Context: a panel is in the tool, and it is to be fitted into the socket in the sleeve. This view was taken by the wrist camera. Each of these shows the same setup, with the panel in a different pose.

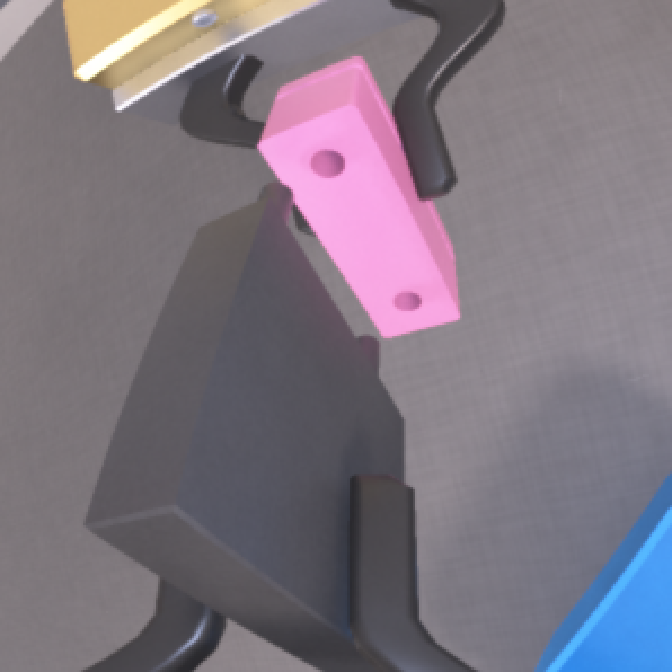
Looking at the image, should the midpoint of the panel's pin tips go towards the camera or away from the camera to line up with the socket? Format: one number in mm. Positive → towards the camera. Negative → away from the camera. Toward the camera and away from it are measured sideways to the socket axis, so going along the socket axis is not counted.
2.2
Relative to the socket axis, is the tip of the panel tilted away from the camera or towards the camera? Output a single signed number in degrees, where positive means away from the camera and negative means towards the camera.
5
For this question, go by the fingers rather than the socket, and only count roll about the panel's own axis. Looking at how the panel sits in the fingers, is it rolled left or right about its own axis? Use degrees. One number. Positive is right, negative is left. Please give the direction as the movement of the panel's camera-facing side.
-23
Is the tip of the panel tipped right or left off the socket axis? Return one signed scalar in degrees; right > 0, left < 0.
2

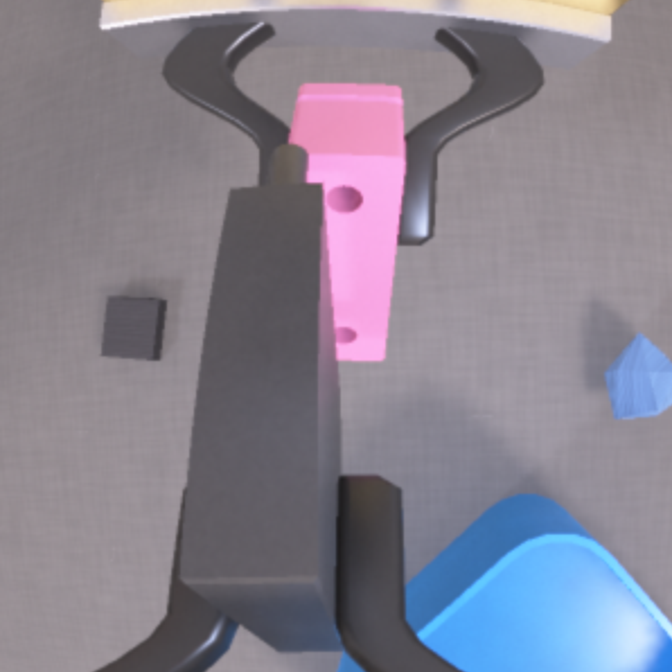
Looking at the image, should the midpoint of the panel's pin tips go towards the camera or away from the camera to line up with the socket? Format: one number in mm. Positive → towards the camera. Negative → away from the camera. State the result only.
-8.0
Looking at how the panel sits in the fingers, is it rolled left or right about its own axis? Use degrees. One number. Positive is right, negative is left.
0
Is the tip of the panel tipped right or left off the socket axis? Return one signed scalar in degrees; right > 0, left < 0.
-2

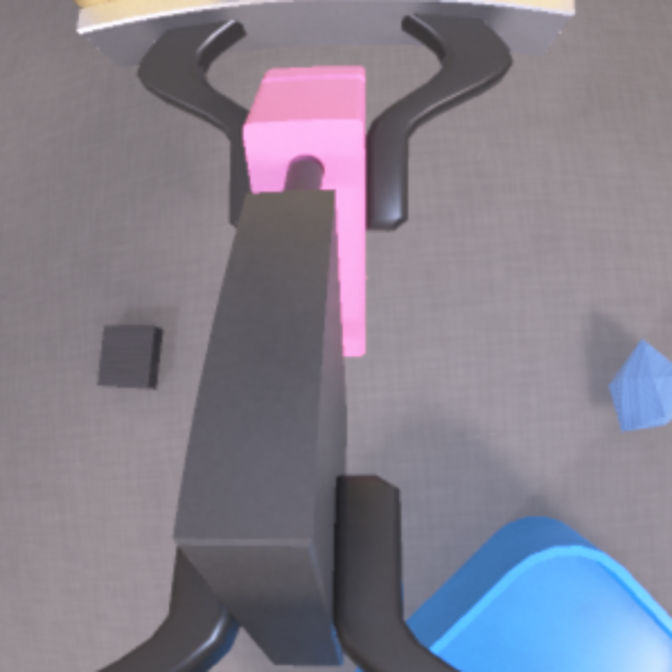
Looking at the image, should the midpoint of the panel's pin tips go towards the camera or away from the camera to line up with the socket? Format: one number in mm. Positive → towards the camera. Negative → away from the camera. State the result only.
0.0
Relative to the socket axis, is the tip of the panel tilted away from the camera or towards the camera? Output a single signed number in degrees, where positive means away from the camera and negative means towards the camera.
0
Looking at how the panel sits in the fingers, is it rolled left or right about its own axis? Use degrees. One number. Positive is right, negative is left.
0
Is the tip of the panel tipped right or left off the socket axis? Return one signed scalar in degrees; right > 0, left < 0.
0

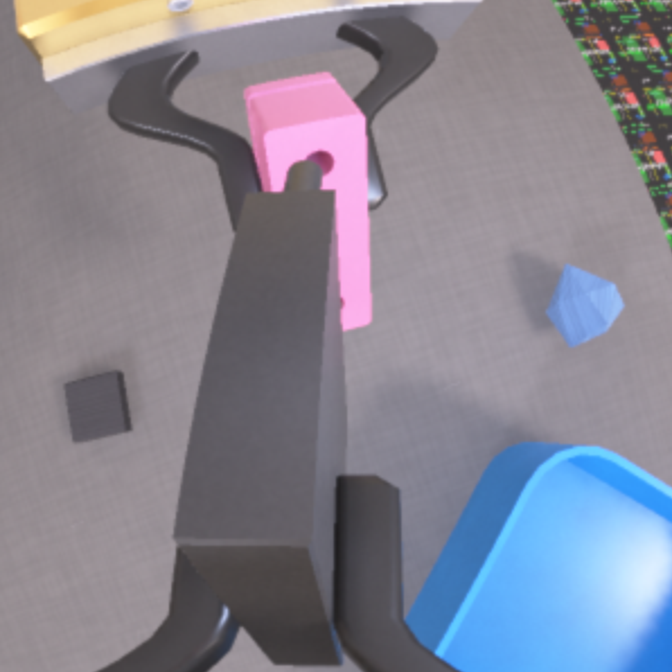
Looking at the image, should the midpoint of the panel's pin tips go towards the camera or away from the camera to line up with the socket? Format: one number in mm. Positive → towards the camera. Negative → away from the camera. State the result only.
-7.6
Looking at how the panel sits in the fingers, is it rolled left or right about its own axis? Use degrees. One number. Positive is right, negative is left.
0
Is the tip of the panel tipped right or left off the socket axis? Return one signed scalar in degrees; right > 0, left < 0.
18

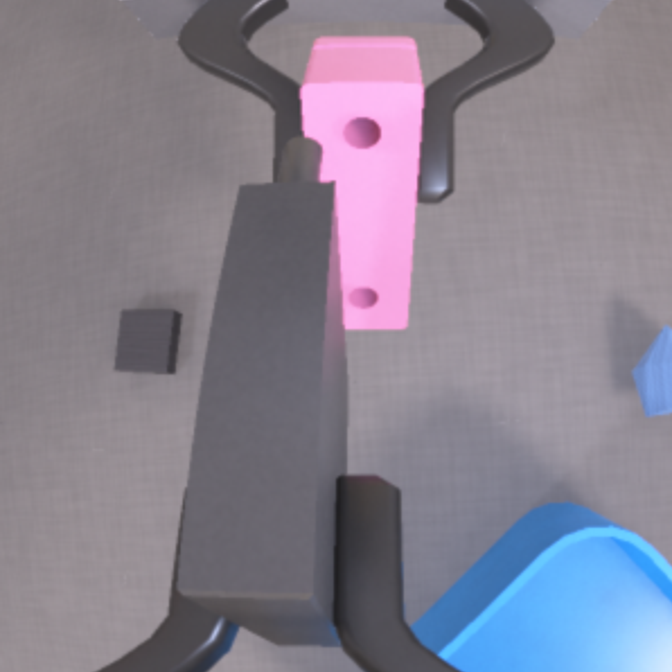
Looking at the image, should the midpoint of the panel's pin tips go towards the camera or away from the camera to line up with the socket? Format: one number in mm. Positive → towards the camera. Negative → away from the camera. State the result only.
-0.8
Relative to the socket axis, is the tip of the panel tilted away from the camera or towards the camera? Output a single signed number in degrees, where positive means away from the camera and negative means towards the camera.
-8
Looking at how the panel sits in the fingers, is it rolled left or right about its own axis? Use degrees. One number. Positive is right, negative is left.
0
